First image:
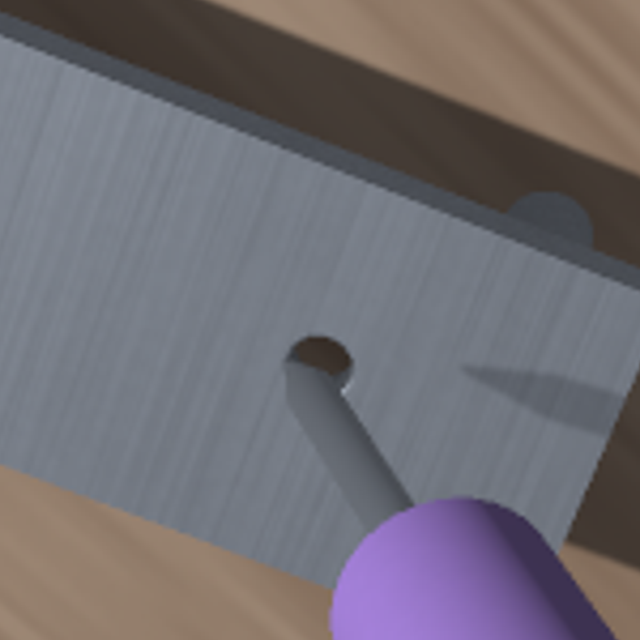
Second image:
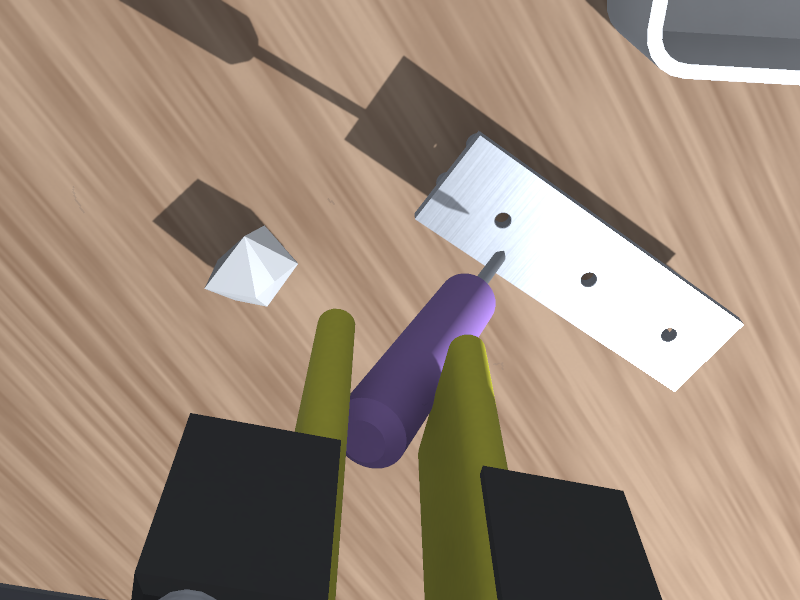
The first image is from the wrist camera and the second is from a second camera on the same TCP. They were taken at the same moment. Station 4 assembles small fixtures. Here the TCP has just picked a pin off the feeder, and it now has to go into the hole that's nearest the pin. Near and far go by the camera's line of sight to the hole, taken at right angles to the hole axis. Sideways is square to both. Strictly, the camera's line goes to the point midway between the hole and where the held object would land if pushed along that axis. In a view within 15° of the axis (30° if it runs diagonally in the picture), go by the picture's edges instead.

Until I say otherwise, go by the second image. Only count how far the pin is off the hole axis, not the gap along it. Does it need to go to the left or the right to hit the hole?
right

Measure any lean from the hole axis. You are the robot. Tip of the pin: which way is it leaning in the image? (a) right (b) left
a

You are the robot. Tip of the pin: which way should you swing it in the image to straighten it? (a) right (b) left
b

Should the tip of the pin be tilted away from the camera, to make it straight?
No

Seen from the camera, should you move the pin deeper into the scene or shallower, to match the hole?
Shallower
